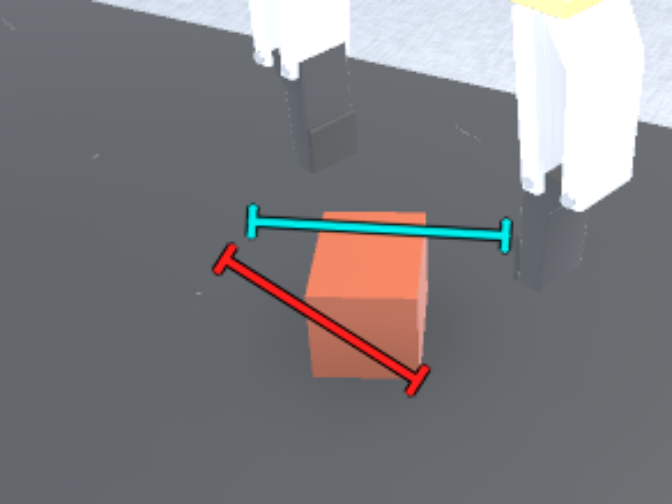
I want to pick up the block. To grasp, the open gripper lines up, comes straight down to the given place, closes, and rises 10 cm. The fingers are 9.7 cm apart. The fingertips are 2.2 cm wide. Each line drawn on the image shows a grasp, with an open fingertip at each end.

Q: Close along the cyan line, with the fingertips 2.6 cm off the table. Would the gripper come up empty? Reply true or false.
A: false
